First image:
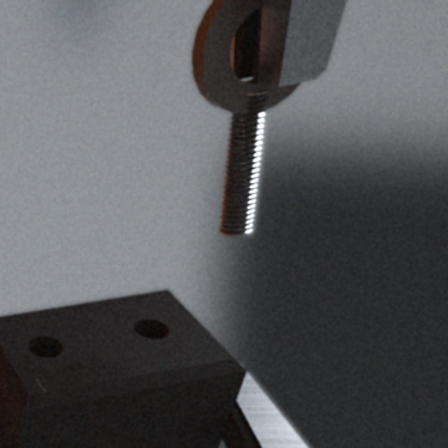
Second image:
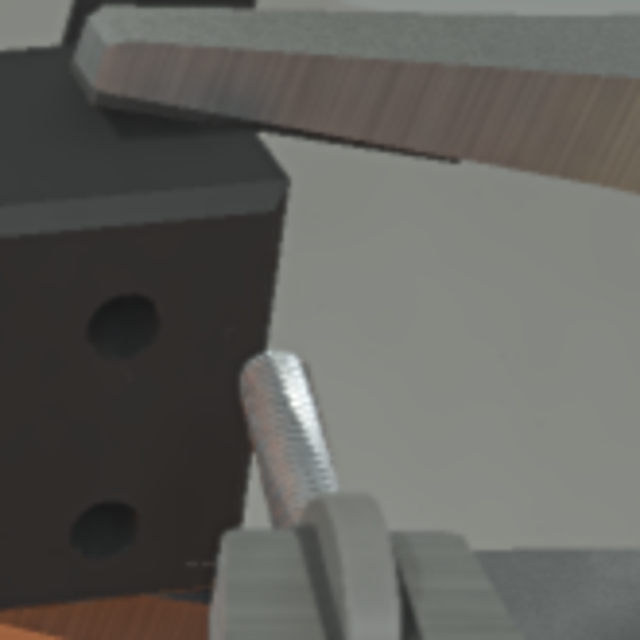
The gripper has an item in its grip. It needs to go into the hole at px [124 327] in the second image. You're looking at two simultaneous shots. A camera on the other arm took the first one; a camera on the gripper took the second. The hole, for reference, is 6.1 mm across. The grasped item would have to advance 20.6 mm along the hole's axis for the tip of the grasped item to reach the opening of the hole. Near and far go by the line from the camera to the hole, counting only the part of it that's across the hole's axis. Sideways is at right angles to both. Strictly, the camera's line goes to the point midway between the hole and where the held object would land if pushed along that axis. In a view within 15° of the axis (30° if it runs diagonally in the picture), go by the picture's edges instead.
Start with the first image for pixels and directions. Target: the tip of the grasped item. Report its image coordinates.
(235, 231)

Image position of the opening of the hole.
(151, 328)

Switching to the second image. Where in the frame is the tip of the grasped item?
(273, 378)

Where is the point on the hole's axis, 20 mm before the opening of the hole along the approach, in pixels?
(200, 467)

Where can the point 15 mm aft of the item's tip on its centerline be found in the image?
(307, 512)

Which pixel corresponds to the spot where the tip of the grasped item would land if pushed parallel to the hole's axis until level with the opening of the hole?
(187, 238)

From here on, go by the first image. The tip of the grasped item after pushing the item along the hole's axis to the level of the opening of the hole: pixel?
(203, 336)

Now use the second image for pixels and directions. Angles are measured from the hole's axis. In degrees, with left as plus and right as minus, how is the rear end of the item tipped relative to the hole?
+11°

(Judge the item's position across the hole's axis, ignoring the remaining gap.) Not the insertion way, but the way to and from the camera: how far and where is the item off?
4.3 mm too close to the camera

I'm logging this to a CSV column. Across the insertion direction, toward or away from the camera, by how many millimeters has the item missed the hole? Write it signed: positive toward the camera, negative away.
4.3

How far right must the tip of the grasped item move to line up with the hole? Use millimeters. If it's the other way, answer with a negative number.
-7.6

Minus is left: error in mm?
7.6 mm

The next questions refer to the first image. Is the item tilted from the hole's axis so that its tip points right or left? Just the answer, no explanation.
Right

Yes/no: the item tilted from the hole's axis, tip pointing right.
Yes

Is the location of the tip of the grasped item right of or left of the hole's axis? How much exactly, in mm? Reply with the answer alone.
Right, 8.7 mm

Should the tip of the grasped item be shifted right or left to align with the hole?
Left

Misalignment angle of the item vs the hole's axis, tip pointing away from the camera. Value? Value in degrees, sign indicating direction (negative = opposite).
-6
